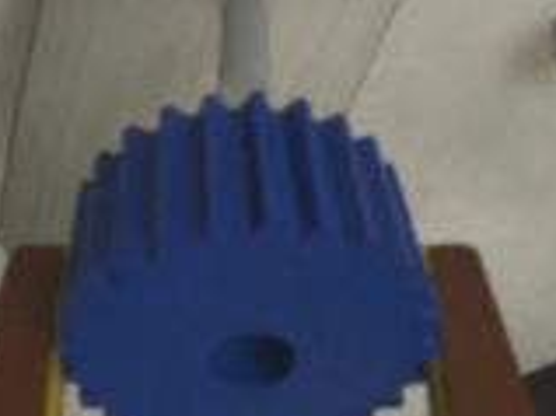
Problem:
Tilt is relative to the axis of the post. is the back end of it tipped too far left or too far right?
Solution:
right
